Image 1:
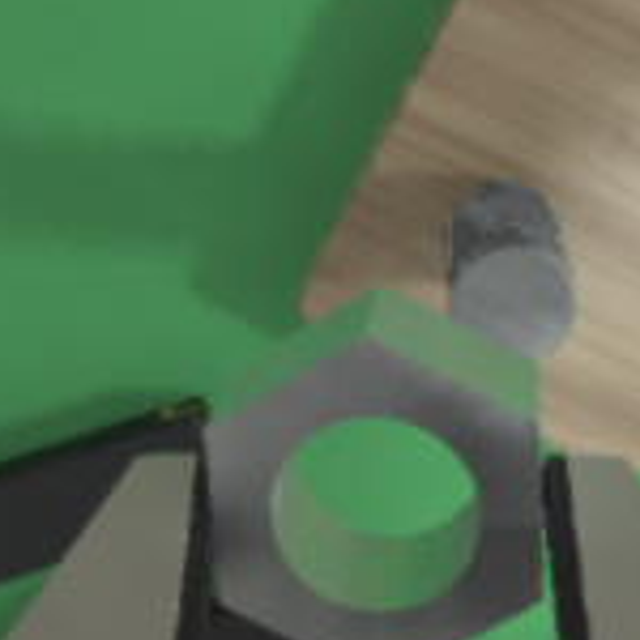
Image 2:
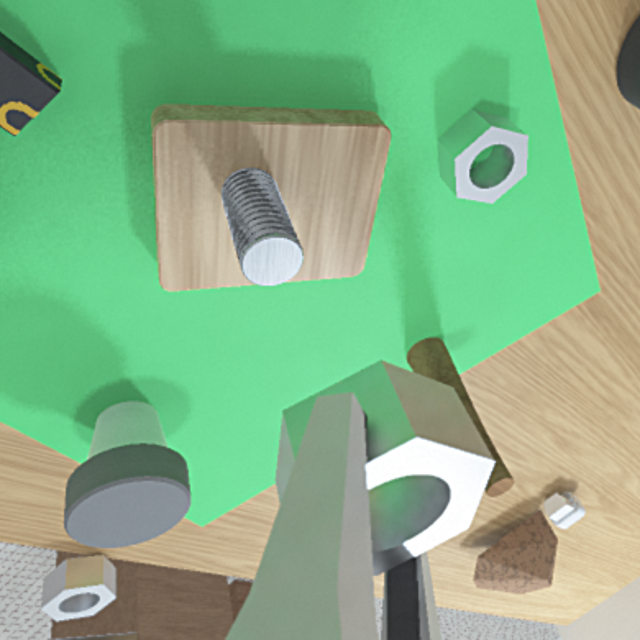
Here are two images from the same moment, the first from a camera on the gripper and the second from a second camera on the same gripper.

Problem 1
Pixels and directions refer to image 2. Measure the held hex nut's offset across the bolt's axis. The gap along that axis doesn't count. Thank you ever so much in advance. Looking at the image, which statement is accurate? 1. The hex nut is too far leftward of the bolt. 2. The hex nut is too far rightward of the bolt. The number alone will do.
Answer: 2

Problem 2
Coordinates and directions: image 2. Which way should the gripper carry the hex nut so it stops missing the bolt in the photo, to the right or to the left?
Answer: It should carry it to the left.

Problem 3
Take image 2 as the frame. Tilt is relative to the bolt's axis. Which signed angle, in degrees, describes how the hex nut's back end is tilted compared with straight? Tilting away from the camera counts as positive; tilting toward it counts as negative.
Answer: -4°

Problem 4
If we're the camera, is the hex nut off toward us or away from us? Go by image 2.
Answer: toward us

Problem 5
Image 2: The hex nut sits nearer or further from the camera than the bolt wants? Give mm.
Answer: Nearer, 14.3 mm.
